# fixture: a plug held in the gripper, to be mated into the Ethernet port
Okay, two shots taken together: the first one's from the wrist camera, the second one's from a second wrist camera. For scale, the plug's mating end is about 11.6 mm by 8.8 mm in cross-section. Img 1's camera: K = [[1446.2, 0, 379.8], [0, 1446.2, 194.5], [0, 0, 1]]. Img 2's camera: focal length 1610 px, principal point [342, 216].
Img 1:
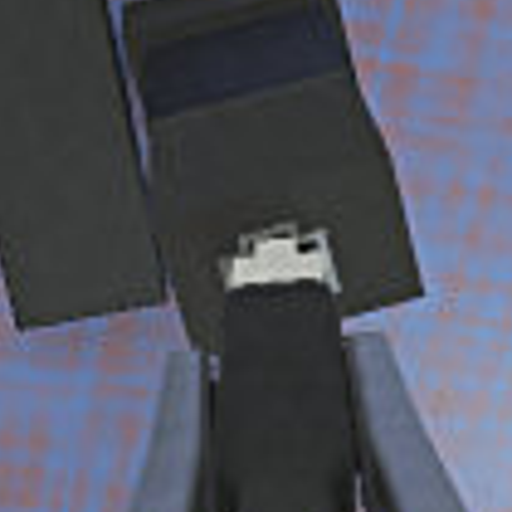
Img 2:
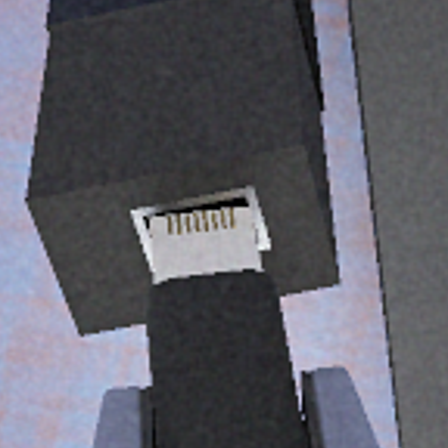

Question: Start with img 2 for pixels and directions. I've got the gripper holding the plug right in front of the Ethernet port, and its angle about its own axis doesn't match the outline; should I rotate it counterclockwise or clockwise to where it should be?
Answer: Rotate it 10° counterclockwise.
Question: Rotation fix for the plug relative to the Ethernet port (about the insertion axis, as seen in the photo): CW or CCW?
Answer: CCW
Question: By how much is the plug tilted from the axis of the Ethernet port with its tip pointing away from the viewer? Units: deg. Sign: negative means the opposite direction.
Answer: 0
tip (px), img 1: [279, 277]
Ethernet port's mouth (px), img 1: [279, 275]
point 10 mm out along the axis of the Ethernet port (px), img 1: [286, 308]
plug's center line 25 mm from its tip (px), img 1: [282, 367]
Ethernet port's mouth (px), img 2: [201, 229]
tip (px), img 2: [201, 233]
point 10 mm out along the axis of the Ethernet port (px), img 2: [201, 284]
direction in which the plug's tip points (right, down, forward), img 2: [-0.15, -0.60, 0.79]
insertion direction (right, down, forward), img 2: [-0.07, -0.60, 0.80]
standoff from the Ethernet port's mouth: 0.6 mm
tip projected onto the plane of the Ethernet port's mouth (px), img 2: [201, 229]
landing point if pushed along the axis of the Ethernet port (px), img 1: [279, 275]
